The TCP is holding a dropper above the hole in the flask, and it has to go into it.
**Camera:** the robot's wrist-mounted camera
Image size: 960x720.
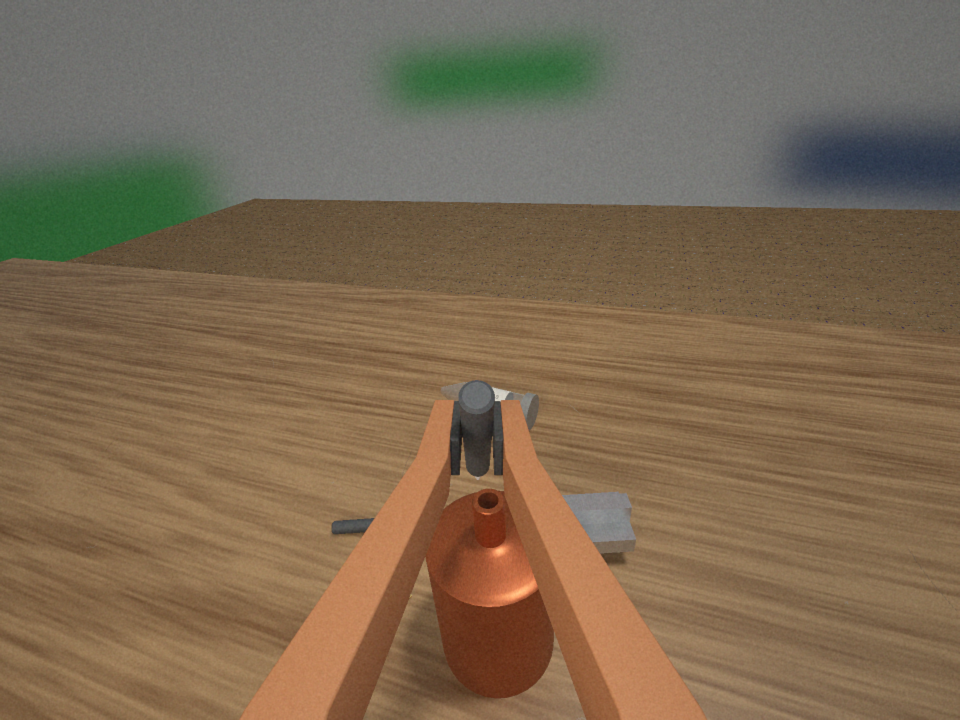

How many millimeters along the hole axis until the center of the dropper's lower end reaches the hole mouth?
12.9 mm

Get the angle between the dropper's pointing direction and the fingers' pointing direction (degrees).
50

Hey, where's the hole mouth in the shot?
(488, 500)

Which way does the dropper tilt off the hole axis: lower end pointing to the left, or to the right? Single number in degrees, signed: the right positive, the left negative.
-1

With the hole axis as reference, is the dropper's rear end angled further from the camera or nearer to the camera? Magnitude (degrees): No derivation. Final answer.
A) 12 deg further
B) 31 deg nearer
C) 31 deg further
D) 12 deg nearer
B

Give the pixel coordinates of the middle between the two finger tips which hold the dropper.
(477, 417)

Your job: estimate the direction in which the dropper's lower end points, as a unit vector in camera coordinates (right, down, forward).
[0.00, 0.45, 0.89]

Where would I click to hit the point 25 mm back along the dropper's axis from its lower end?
(477, 463)

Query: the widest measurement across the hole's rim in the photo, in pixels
21

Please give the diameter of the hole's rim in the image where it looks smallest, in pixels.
17

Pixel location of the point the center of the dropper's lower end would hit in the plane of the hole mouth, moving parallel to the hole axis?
(479, 498)

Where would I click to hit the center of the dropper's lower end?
(478, 478)

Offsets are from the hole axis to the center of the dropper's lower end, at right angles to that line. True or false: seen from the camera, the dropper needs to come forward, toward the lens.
True

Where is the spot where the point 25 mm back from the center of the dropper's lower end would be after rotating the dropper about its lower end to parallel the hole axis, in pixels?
(474, 433)
